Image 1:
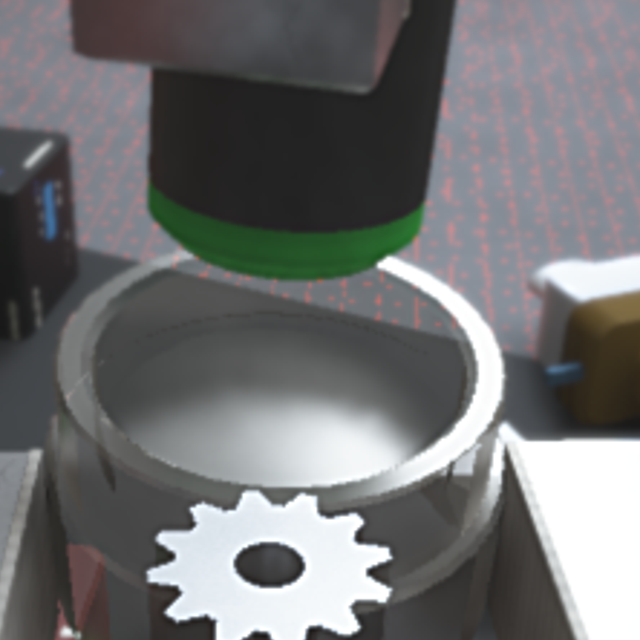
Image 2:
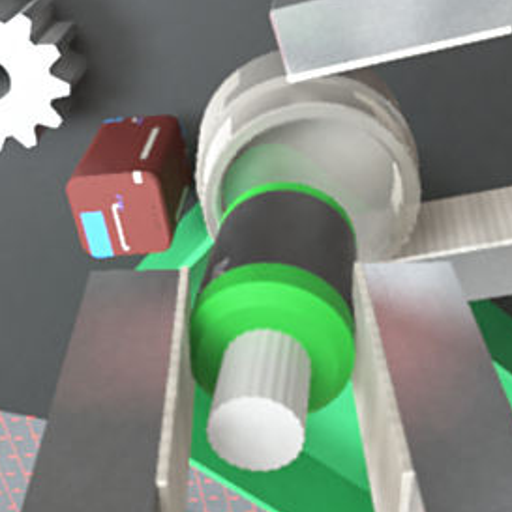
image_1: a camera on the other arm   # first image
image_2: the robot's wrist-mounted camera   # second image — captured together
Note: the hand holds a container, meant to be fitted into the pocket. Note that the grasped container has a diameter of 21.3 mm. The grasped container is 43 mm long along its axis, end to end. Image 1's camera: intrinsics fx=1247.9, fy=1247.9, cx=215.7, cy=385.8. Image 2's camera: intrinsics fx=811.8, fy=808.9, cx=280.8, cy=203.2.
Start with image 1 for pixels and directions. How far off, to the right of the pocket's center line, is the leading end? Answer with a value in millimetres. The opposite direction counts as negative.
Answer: -0.1
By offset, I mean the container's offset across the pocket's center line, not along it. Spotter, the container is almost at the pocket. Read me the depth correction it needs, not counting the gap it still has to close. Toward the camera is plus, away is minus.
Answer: +4.5 mm
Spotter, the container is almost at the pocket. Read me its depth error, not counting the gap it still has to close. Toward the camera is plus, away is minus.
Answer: -4.5 mm
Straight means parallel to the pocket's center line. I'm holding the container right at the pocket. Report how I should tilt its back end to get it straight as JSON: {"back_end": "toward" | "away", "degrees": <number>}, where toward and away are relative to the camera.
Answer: {"back_end": "toward", "degrees": 7}
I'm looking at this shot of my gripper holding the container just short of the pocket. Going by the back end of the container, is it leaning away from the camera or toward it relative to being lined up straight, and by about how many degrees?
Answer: Away from the camera, 7°
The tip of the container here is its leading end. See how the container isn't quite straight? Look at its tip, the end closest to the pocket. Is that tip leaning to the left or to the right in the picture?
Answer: Left
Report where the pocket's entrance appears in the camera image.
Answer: (278, 352)
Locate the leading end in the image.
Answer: (282, 232)
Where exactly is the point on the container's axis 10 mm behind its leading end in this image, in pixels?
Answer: (293, 108)
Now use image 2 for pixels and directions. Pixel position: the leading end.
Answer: (288, 237)
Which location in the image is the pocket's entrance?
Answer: (312, 205)
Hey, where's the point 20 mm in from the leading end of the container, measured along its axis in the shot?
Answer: (275, 311)
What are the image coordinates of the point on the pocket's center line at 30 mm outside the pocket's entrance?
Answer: (330, 313)
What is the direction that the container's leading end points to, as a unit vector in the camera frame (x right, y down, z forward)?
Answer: [0.09, -0.46, 0.88]
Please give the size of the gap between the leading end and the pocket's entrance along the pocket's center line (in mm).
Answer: 8.4
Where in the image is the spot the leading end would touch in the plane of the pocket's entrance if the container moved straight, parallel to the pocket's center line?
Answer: (285, 211)
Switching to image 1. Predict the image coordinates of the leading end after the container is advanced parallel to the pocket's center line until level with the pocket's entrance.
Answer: (278, 319)
